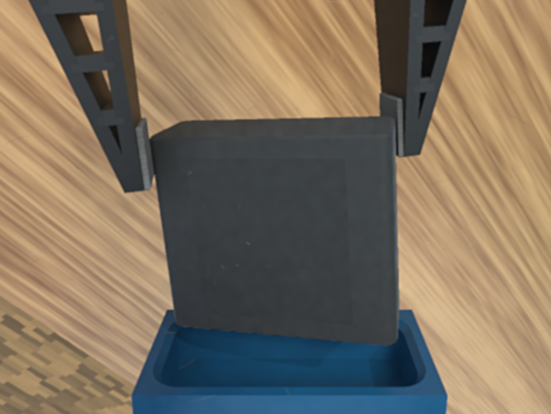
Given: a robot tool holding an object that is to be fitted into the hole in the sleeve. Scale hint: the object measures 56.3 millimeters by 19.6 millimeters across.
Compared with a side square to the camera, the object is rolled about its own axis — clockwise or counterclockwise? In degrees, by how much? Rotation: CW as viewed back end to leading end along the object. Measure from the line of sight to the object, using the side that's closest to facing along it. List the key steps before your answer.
Across its leading end, its midline runs from [190, 305] to [396, 322]
Square to the camera, that would run from [181, 323] to [392, 303]
So it's rolled about 17° clockwise
So: clockwise, 17 degrees
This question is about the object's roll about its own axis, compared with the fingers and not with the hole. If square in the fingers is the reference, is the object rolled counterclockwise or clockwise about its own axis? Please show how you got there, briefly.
Across its leading end, its midline runs from [190, 305] to [396, 322]
Square in the fingers, that would run from [179, 332] to [387, 295]
So it's rolled about 25° clockwise
So: clockwise
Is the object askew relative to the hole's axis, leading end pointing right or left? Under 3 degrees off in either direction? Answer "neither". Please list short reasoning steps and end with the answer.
Leading end at [287, 313]
30 mm back along its center line: [278, 205]
If it were straight, that would be at [287, 205]
The difference has a component of 8.9 px left
At about 4.08 px/mm, that's 8.9 / 4.08 = 2.2 mm
Its back end leans asin(2.2 / 30) = 4° that way, so its leading end points right
So: right
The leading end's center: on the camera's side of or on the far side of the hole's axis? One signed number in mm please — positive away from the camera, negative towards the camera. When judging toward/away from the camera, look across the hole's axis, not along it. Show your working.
Leading end at [287, 313], hole at [289, 346]
Gap along the axis ≈ 5.5 mm
Pushed straight in, it lands at [287, 332]
Its miss has a component of 14.9 px away from the camera
Scale that way ≈ 2.49 px/mm
Offset = 14.9 / 2.49 = 6.0 mm
So: 6.0
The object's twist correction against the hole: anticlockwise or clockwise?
The twist correction is anticlockwise.
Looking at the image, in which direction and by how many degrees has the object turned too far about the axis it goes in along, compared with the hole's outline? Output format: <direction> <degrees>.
clockwise 14
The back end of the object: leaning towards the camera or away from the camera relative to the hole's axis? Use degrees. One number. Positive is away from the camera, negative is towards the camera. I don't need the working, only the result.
0
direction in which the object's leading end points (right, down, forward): [0.07, 0.97, 0.23]
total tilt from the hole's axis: 4 degrees
